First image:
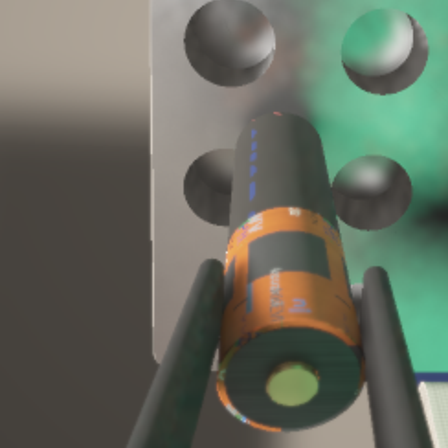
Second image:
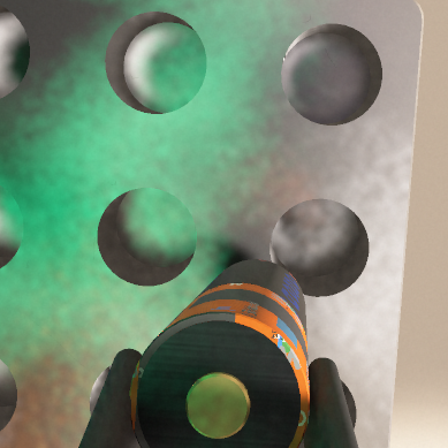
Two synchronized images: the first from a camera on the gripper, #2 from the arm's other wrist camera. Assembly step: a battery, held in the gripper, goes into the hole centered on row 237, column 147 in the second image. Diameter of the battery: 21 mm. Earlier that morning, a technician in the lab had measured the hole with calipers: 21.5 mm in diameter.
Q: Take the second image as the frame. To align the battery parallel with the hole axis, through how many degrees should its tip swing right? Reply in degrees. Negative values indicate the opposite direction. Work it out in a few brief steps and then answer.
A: Tip at (255, 309)
50 mm back along its center line: (234, 363)
If it were straight, that would be at (247, 404)
The difference has a component of 13.5 px left
At about 7.05 px/mm, that's 13.5 / 7.05 = 1.9 mm
Its back end leans asin(1.9 / 50) = 2° that way, so its tip points right
Answer: -2
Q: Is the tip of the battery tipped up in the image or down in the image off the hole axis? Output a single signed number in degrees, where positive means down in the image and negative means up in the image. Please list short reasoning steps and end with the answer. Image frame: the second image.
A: Tip at (255, 309)
50 mm back along its center line: (234, 363)
If it were straight, that would be at (247, 404)
The difference has a component of 39.3 px up in the image
At about 6.85 px/mm, that's 39.3 / 6.85 = 5.7 mm
Its back end leans asin(5.7 / 50) = 7° that way, so its tip points down in the image
Answer: +7
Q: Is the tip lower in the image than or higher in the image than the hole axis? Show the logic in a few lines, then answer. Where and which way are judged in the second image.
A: Tip at (255, 309), hole at (147, 237)
Gap along the axis ≈ 5.8 mm
Pushed straight in, it lands at (256, 302)
Its miss has a component of 65.1 px down in the image
Scale that way ≈ 4.56 px/mm
Offset = 65.1 / 4.56 = 14.3 mm
Answer: lower
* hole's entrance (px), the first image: (371, 193)
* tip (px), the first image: (279, 151)
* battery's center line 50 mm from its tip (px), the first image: (287, 286)
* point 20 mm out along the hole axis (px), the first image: (382, 229)
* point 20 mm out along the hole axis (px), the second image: (129, 255)
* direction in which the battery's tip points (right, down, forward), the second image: [0.03, 0.03, 1.00]
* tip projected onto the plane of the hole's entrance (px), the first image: (279, 143)
